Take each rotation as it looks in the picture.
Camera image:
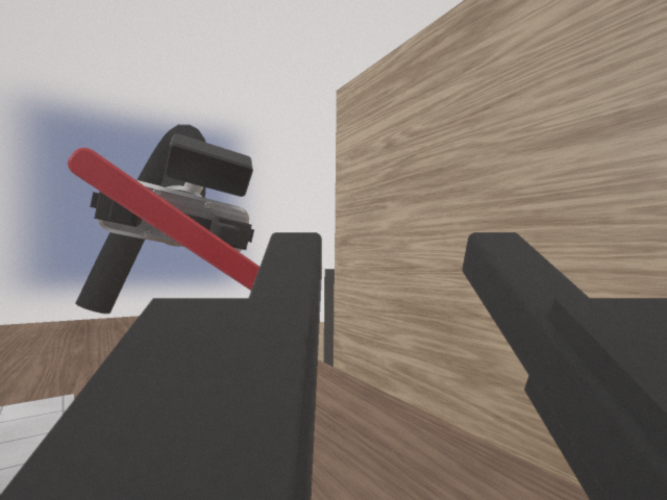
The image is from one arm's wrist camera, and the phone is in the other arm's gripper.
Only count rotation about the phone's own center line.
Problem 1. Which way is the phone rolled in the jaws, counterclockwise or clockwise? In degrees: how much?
clockwise, 23°

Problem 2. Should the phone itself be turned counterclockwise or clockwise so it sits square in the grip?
counterclockwise
